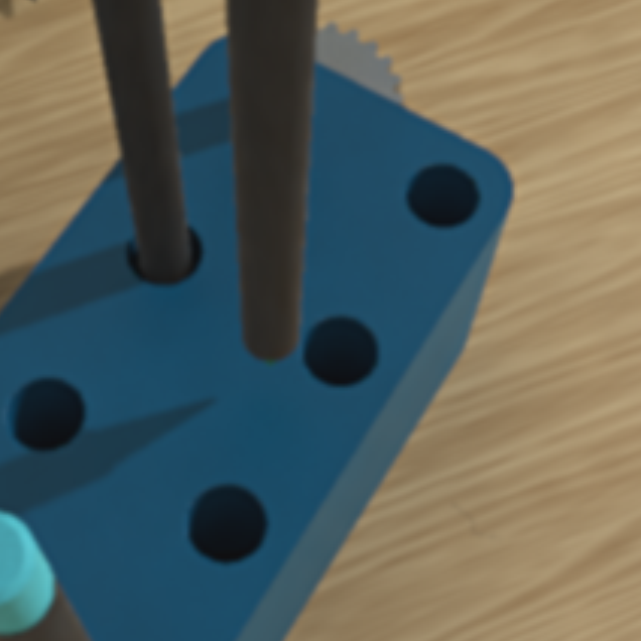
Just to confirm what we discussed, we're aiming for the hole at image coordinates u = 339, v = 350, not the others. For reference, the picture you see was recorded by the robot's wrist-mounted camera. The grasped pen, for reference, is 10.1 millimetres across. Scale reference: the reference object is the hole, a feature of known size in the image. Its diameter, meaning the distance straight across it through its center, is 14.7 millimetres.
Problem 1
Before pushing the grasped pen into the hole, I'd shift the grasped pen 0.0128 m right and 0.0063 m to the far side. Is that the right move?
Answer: Not yet. Swing the grasped pen's back end 3.1 degrees to the far side, pivoting on its leading end. Then make that move, and guide it straight in.
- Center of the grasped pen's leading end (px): (270, 362)
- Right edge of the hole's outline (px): (378, 353)
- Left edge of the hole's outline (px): (301, 348)
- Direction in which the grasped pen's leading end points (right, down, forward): [0.00, 0.35, 0.94]
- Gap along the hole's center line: 0.0069 m
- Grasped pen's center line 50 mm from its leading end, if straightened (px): (270, 232)
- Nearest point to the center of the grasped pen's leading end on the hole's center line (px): (341, 335)
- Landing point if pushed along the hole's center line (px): (270, 377)
